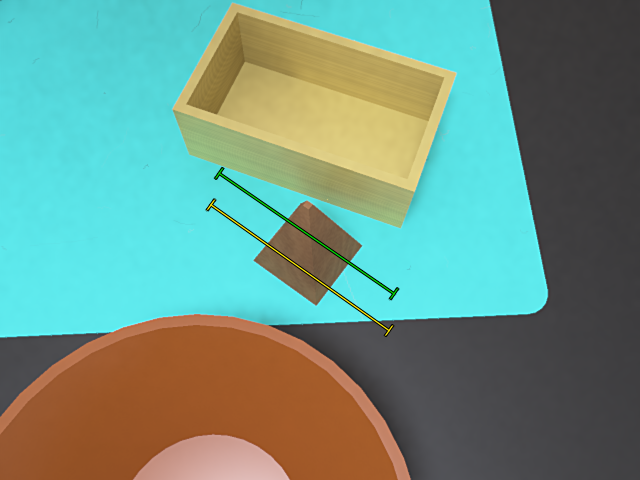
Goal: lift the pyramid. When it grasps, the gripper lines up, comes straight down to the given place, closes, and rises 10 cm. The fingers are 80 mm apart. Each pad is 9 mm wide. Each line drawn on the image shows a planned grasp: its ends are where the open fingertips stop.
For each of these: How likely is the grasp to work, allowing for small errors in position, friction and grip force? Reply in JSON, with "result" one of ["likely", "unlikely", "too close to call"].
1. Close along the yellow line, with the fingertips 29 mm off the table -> {"result": "unlikely"}
